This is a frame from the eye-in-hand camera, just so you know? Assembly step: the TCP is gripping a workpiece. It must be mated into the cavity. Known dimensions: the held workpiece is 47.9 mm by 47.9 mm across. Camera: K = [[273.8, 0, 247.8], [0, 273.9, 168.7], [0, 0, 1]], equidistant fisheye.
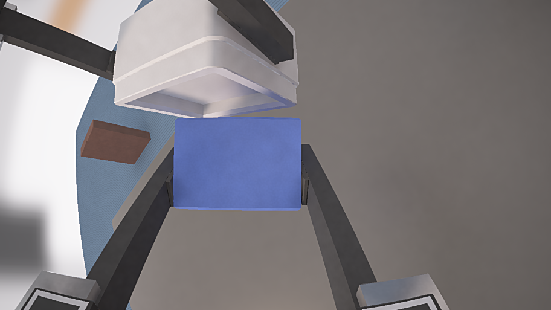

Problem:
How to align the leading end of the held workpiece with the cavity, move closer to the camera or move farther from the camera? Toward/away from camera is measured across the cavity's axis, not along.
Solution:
closer
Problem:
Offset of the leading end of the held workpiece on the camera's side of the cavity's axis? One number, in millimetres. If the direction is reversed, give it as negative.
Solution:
-5.7
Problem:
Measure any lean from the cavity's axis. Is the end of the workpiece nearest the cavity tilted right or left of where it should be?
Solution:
right
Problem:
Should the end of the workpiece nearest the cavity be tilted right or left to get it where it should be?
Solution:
left
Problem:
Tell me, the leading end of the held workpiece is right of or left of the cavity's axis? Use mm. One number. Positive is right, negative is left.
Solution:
+15.1
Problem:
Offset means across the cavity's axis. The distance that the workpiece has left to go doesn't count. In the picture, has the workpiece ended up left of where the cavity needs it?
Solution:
No
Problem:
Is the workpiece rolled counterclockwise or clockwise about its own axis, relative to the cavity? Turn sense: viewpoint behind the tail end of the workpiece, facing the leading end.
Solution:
clockwise
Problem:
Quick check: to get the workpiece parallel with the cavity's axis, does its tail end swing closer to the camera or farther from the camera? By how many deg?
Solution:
0°
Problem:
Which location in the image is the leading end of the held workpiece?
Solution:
(240, 127)
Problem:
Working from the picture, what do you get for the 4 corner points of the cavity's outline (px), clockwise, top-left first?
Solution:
(130, 103), (213, 75), (281, 105), (203, 118)
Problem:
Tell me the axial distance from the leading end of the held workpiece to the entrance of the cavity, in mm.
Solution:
10.6 mm
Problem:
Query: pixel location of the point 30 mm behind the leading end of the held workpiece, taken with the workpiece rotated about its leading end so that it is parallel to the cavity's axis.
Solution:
(241, 193)
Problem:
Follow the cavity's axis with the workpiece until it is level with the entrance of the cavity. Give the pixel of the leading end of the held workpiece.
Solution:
(240, 105)
